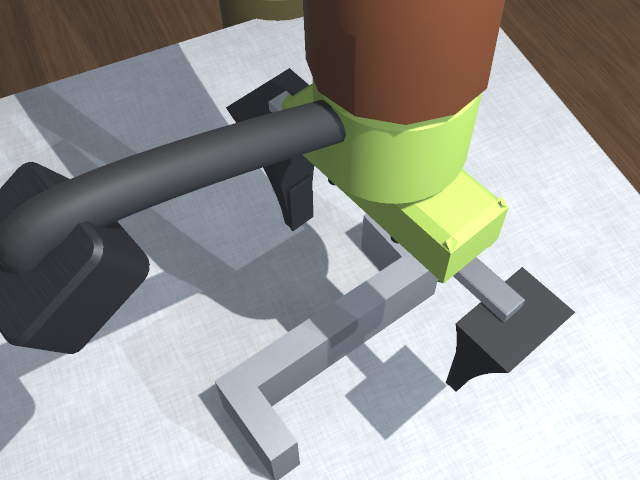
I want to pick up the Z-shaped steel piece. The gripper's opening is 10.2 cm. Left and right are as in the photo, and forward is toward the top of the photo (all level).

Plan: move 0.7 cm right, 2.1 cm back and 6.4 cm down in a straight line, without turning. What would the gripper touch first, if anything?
The table
